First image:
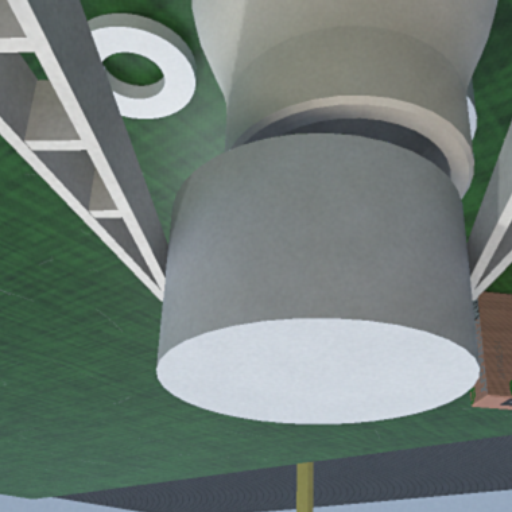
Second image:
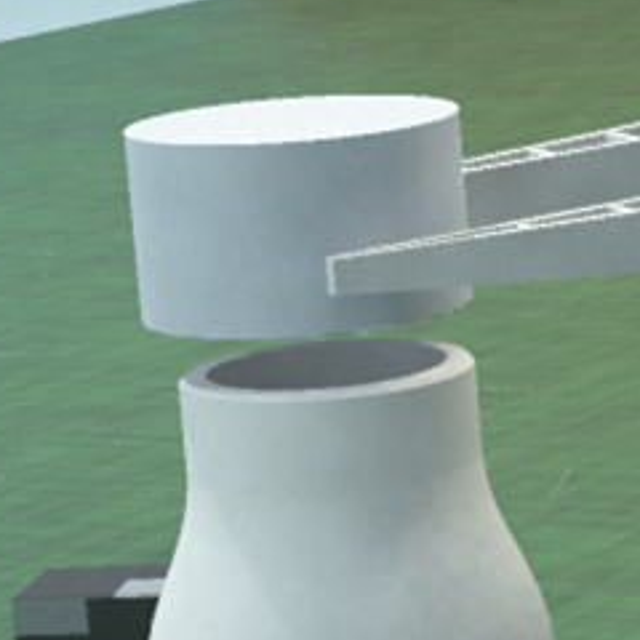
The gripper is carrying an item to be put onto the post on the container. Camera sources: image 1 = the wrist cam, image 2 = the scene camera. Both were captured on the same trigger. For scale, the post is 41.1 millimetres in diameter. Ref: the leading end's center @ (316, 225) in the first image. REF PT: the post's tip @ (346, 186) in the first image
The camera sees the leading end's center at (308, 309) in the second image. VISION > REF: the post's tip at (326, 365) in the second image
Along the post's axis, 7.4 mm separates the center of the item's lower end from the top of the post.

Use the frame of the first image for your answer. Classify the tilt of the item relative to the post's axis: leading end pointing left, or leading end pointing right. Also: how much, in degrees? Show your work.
Leading end at (316, 225)
20 mm back along its center line: (316, 339)
If it were straight, that would be at (316, 339)
The difference has a component of 0.3 px right
At about 6.67 px/mm, that's 0.3 / 6.67 = 0.0 mm
Its tail end leans asin(0.0 / 20) = 0° that way
Answer: 0 deg

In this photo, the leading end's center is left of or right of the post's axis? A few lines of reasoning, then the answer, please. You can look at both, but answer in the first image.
Leading end at (316, 225), post at (346, 186)
Gap along the axis ≈ 7.4 mm
Pushed straight on, it lands at (316, 187)
Its miss has a component of 30.6 px left
Scale that way ≈ 6.04 px/mm
Offset = 30.6 / 6.04 = 5.1 mm
Answer: left
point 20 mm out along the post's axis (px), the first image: (349, 295)
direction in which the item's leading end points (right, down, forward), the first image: [0.01, -0.92, 0.40]
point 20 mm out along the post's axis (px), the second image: (314, 223)
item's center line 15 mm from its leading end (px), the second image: (298, 202)
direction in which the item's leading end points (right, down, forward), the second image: [0.06, 0.97, 0.23]
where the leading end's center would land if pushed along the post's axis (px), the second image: (312, 360)
